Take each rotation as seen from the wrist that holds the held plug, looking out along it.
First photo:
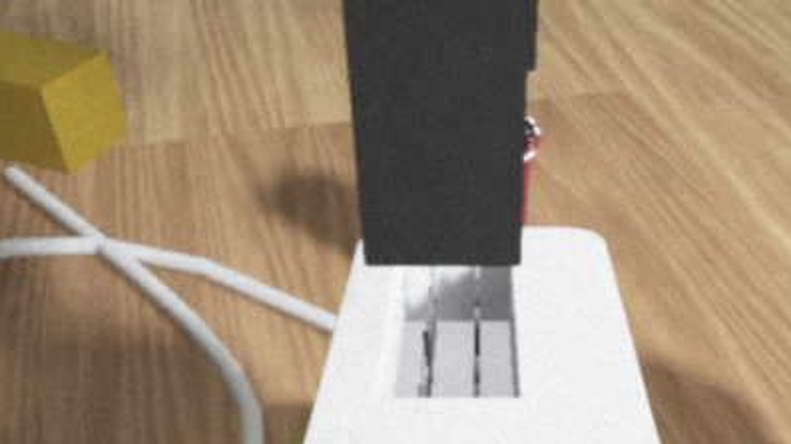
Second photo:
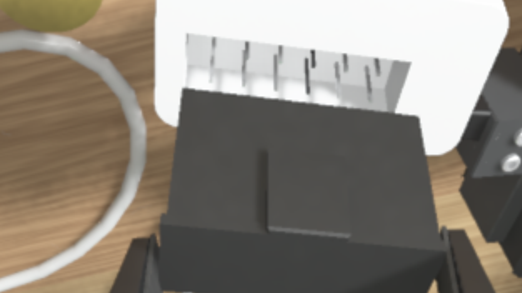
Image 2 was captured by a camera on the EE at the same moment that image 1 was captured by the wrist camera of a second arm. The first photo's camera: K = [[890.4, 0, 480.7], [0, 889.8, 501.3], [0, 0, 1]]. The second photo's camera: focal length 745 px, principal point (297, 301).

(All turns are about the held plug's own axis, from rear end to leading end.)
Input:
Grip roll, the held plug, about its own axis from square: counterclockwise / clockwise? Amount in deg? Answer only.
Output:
Clockwise, 10 degrees
